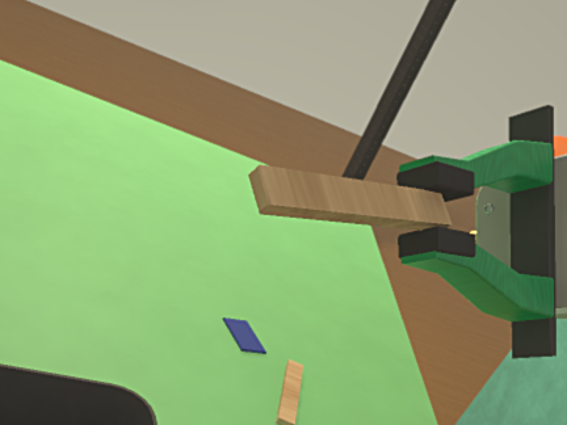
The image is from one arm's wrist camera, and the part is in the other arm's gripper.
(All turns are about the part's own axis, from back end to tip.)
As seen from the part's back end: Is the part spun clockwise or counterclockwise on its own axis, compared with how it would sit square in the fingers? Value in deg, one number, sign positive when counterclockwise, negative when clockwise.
-18.1
